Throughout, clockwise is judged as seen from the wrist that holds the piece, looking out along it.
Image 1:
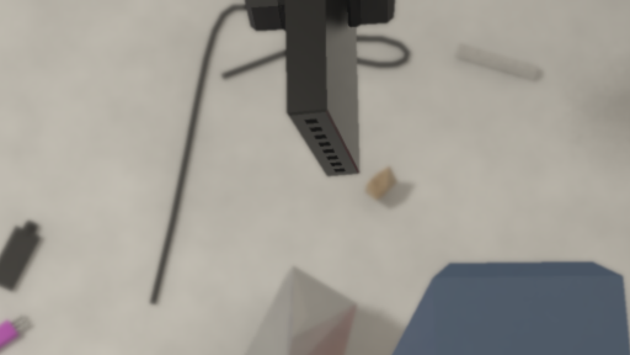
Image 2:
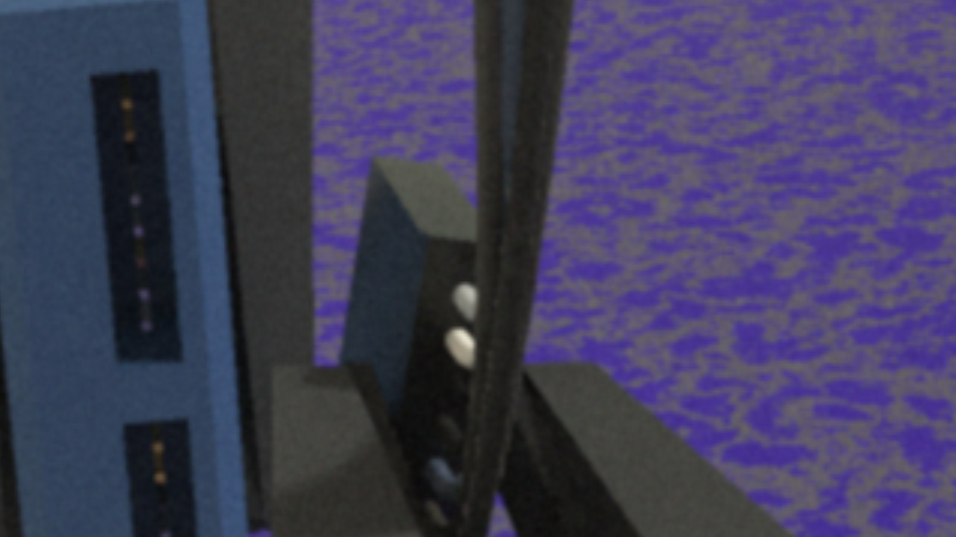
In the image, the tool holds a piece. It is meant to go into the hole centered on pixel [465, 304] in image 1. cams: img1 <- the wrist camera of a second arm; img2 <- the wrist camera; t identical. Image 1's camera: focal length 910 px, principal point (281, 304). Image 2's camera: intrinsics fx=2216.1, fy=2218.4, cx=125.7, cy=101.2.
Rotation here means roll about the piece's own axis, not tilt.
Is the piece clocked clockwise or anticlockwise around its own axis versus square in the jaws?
clockwise

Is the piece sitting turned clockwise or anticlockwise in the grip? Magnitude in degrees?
clockwise, 8 degrees
